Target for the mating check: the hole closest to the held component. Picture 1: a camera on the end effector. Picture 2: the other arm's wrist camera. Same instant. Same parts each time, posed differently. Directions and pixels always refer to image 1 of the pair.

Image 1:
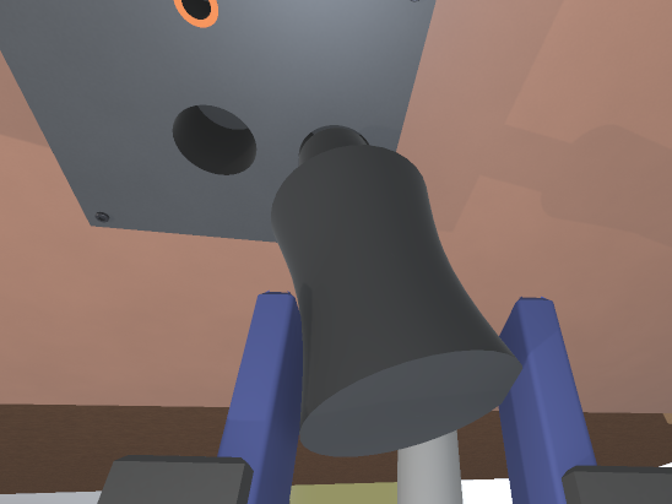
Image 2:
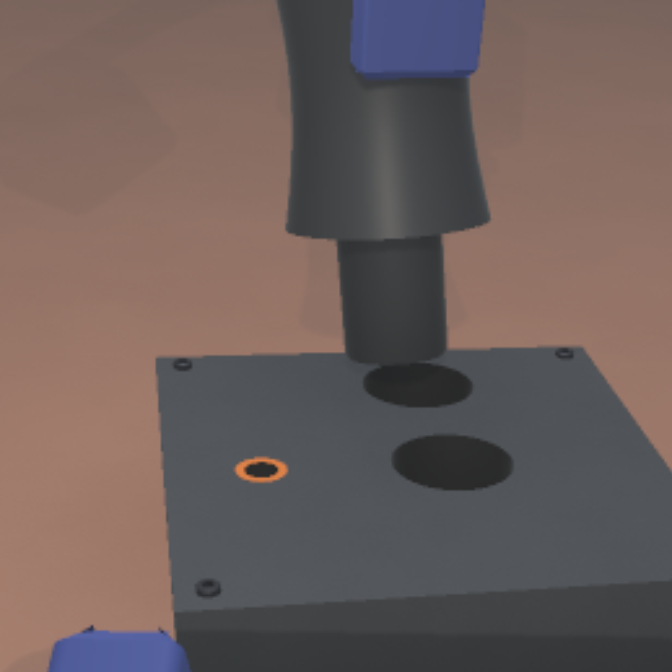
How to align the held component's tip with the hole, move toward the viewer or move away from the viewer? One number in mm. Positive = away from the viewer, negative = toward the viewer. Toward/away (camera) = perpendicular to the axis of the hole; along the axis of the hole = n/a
5.0
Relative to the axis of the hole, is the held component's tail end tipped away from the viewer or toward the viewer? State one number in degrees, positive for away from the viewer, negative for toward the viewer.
-3

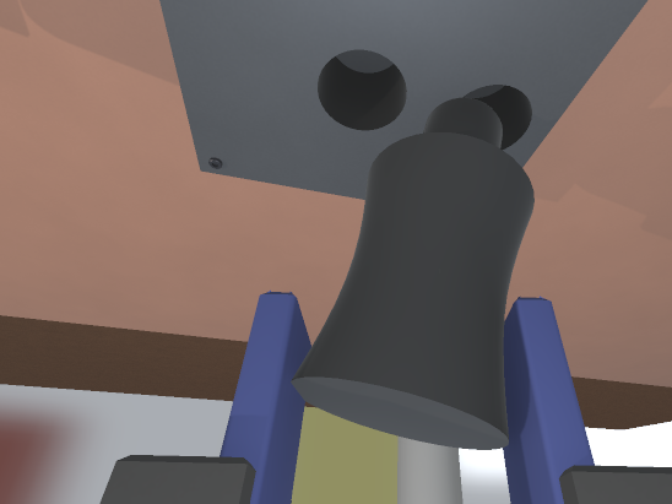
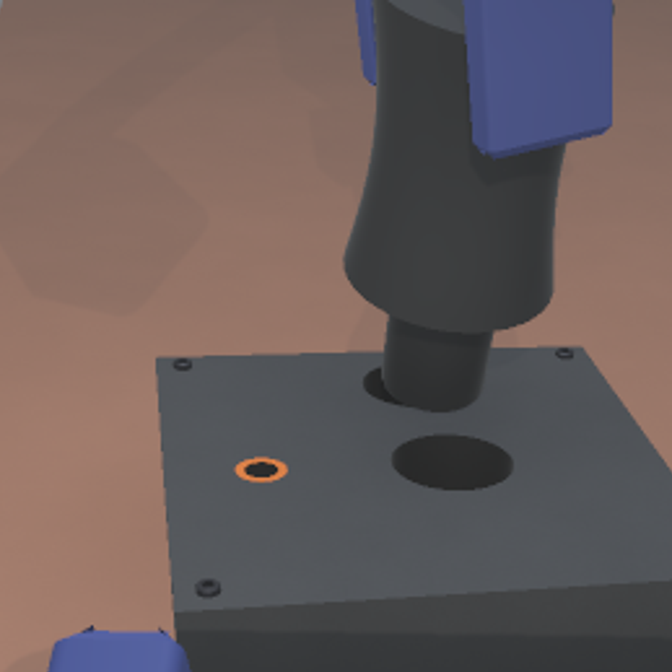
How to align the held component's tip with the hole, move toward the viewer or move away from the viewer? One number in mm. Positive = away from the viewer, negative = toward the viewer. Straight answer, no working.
2.2
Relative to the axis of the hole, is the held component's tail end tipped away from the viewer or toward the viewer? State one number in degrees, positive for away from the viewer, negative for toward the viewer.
-5
